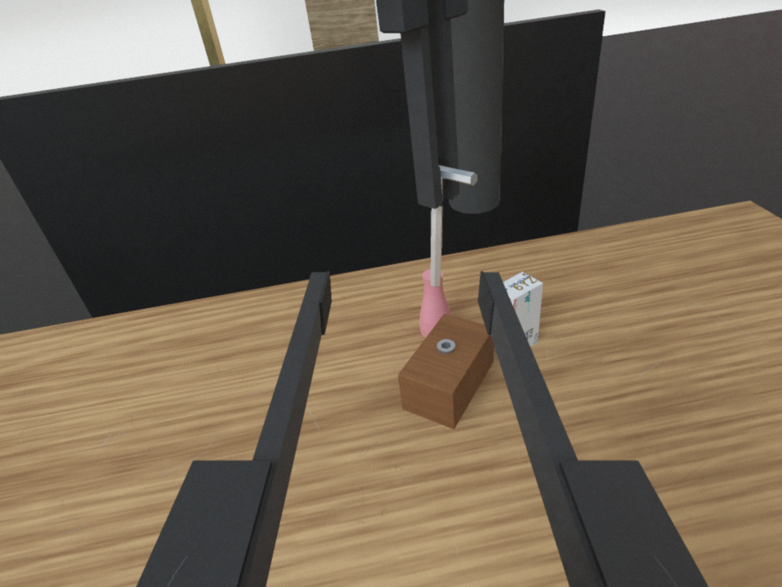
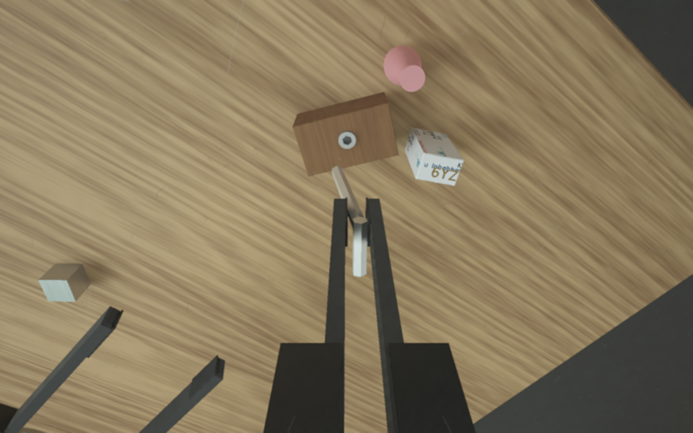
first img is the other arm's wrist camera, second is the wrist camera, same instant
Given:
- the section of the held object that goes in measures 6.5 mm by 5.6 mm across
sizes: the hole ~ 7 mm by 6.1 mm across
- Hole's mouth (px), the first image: x=446, y=345
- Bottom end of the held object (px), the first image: x=435, y=284
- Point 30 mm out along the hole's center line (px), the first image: x=444, y=309
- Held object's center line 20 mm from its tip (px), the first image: x=436, y=253
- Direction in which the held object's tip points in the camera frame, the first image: [0.02, 0.88, 0.47]
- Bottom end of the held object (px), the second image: x=336, y=170
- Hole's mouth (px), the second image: x=347, y=140
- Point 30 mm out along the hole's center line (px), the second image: x=347, y=156
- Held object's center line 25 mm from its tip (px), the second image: x=343, y=187
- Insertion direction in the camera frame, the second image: [-0.01, -0.50, 0.87]
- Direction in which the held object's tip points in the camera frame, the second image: [-0.17, -0.45, 0.88]
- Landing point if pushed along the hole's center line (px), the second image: x=337, y=140
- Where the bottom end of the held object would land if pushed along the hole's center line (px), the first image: x=439, y=350

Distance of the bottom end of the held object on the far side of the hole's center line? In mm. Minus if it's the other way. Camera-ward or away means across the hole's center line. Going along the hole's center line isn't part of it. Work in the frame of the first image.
-4.6

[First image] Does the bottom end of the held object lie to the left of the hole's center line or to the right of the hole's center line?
Left

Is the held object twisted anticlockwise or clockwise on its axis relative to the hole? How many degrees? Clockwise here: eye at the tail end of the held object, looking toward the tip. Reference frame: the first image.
14° clockwise

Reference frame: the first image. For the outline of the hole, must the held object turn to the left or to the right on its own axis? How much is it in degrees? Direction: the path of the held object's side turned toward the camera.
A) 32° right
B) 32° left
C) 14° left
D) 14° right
D

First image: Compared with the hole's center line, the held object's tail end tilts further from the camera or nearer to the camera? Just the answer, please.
Further

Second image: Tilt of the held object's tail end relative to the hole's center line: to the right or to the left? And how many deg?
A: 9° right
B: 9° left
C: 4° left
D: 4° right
A

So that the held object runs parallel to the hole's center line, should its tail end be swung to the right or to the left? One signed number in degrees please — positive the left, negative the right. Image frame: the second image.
9
